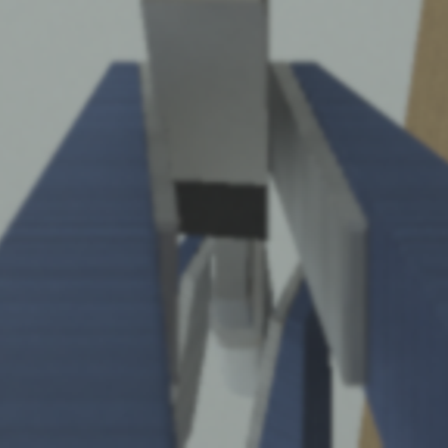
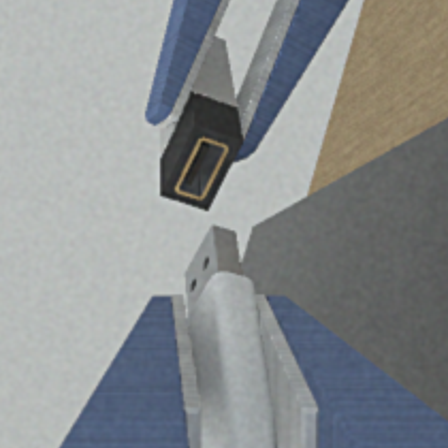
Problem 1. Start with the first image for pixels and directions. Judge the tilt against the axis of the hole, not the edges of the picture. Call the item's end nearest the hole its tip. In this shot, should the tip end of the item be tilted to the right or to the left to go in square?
It should be tilted to the right.

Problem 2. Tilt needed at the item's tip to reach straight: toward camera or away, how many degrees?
Away, 4°

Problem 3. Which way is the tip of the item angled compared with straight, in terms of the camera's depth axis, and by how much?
Toward the camera, 4°

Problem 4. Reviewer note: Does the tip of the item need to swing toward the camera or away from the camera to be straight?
The tip needs to swing 4° away from the camera.
